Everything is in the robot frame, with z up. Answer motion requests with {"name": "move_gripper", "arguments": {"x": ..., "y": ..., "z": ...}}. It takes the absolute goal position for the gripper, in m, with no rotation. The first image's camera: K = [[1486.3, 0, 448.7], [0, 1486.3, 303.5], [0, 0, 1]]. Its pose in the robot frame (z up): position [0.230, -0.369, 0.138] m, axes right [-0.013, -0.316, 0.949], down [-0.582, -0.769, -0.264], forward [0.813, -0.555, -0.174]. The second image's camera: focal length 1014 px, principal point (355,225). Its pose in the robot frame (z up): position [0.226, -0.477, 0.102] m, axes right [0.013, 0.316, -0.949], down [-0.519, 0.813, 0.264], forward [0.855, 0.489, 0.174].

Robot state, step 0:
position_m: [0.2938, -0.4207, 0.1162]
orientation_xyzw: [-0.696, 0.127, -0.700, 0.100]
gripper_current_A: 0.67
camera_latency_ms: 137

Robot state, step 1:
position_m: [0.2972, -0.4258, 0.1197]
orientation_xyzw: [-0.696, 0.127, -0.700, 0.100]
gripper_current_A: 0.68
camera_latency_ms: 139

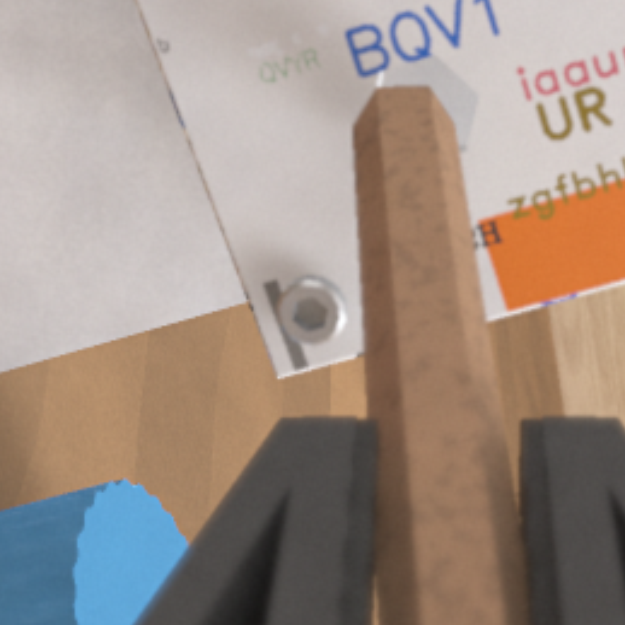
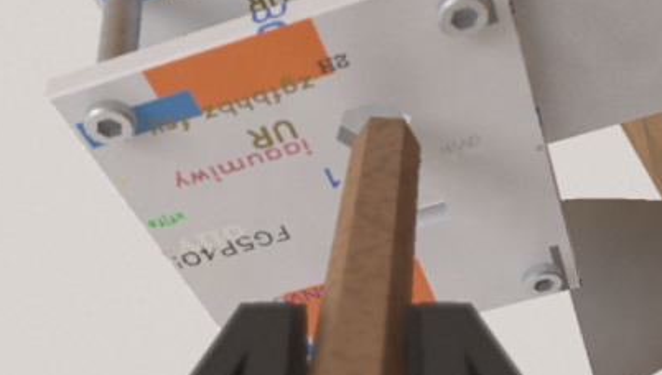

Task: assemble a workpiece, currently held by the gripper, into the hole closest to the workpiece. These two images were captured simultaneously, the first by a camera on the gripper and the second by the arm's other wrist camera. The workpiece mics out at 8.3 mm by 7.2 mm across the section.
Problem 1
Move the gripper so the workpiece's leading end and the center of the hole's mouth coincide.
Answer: {"name": "move_gripper", "arguments": {"x": 0.3005, "y": -0.4268, "z": 0.1210}}
